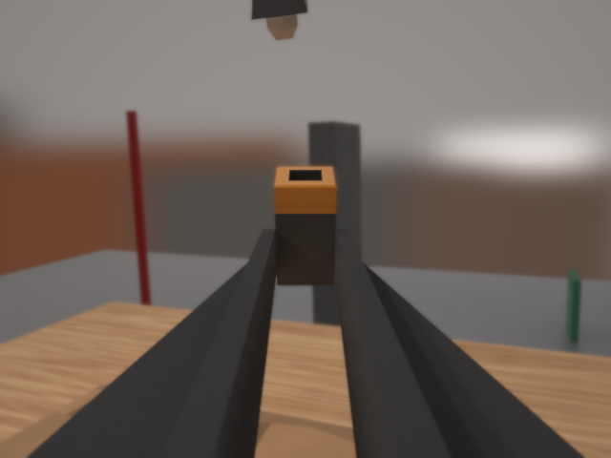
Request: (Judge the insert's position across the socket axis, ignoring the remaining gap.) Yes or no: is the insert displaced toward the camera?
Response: No
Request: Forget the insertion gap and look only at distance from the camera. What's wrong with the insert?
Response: Too far from the camera.
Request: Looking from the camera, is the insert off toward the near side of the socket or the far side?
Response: Far side
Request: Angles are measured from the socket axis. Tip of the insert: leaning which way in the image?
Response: Right
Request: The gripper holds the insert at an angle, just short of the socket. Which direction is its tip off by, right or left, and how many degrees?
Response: Right, 6.8 degrees
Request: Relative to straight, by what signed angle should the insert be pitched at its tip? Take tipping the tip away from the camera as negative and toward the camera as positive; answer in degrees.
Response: +5.1°
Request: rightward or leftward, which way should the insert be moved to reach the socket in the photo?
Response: rightward
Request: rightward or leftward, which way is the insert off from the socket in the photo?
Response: leftward
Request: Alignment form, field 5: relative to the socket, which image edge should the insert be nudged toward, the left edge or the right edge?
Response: Right edge
